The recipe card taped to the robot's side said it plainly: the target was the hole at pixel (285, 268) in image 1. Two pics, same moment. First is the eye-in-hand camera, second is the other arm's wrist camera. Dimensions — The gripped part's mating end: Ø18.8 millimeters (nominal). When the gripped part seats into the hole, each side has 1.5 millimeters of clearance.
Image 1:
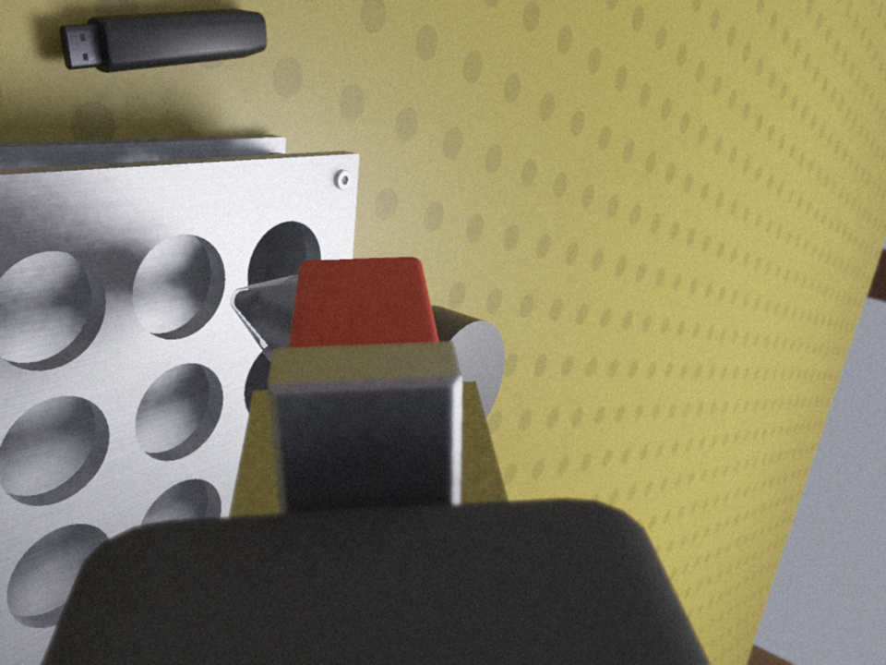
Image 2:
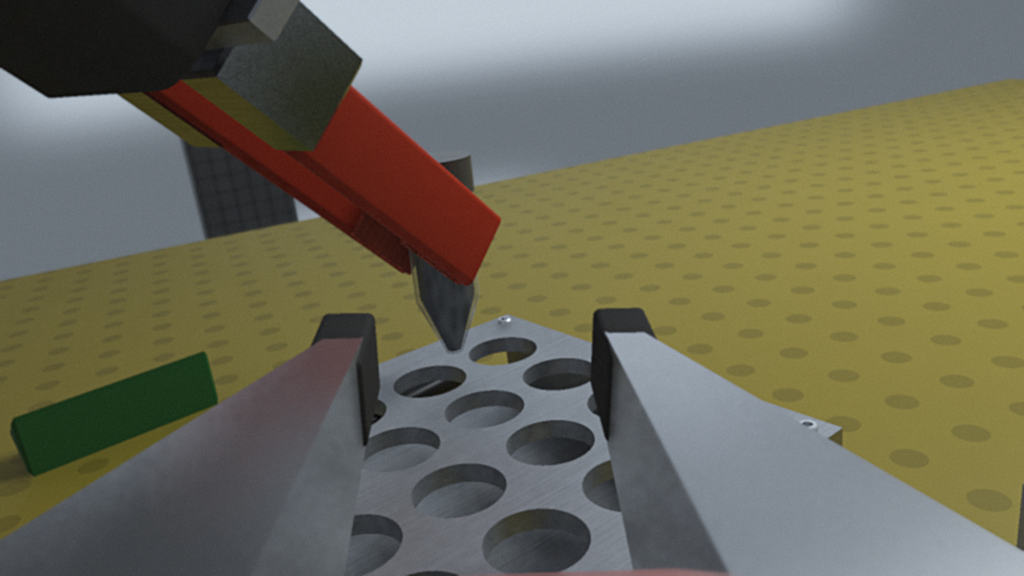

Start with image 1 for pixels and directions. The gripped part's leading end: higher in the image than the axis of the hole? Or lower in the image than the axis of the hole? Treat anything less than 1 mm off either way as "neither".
Lower
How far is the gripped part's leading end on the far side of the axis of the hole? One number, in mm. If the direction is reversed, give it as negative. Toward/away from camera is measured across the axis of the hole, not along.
-16.1
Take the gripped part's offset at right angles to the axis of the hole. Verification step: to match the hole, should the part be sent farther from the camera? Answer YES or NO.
YES
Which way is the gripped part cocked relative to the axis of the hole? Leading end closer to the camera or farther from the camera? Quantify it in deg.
1° closer
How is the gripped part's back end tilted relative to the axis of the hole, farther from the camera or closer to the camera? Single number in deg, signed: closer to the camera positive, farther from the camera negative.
-1
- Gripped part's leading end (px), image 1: [238, 298]
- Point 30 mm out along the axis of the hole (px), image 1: [384, 303]
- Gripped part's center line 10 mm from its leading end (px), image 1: [272, 311]
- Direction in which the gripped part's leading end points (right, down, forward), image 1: [-0.79, -0.27, 0.55]
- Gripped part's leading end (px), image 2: [454, 351]
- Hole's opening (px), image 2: [502, 350]
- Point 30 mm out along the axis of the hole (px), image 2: [490, 260]
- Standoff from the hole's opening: 7.0 mm
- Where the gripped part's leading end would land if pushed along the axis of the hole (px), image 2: [457, 372]
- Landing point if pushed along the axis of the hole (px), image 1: [217, 290]
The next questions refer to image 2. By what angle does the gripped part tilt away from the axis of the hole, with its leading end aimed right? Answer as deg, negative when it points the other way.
-1
